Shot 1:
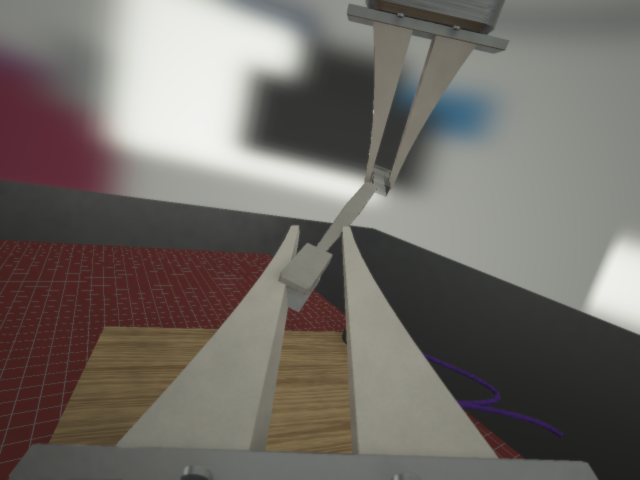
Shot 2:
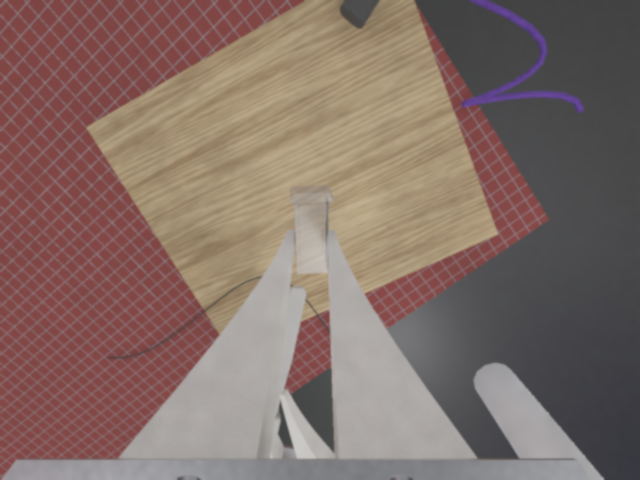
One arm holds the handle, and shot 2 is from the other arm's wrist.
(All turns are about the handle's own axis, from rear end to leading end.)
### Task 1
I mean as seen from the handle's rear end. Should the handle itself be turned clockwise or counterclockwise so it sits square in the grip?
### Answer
counterclockwise
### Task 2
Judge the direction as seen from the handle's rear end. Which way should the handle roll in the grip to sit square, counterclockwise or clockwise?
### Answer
counterclockwise
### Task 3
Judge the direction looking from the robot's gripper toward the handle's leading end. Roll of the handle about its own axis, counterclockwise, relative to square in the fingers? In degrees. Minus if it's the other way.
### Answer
-18.1
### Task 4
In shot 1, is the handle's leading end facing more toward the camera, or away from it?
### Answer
away
